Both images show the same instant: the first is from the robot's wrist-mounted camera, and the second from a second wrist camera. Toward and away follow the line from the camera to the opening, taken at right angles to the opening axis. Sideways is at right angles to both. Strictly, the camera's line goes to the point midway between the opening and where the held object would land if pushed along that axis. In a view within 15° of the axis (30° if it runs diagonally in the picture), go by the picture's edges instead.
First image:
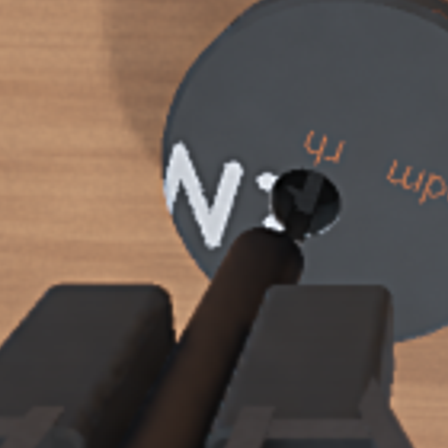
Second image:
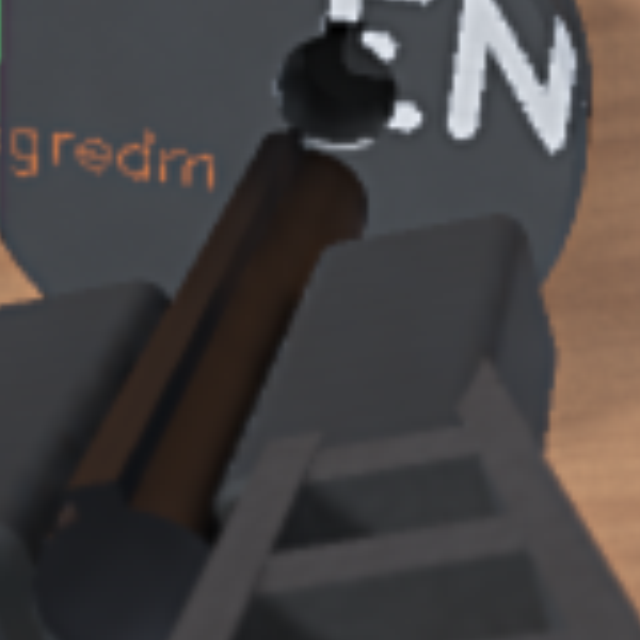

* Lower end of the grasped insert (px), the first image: [266, 260]
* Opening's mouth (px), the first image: [304, 202]
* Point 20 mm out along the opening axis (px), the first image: [272, 279]
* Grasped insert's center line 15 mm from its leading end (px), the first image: [229, 337]
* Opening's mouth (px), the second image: [336, 93]
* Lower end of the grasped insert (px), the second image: [305, 207]
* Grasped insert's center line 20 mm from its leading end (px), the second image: [234, 364]
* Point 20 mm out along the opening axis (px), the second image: [277, 210]
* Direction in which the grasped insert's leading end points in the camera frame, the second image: [-0.01, -0.33, 0.94]
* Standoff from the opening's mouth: 17.8 mm
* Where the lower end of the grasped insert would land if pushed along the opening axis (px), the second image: [353, 103]
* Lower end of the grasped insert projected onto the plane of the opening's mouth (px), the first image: [295, 194]

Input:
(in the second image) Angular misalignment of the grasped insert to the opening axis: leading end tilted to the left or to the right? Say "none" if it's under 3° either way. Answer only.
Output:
none

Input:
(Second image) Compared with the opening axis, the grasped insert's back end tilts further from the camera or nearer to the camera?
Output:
Nearer

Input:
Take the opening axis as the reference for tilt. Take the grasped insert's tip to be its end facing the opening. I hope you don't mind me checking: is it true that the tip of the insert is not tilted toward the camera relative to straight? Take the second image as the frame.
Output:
Yes

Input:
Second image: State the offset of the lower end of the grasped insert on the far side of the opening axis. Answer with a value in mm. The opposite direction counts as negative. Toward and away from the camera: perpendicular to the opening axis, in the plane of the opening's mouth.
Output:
0.2

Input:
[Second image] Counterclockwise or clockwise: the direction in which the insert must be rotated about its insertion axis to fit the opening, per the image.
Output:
clockwise

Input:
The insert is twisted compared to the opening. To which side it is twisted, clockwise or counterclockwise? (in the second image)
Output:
Counterclockwise

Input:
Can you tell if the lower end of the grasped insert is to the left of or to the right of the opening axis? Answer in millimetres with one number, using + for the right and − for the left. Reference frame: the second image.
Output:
1.4

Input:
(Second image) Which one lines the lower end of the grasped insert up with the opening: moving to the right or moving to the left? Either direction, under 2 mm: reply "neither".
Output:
neither
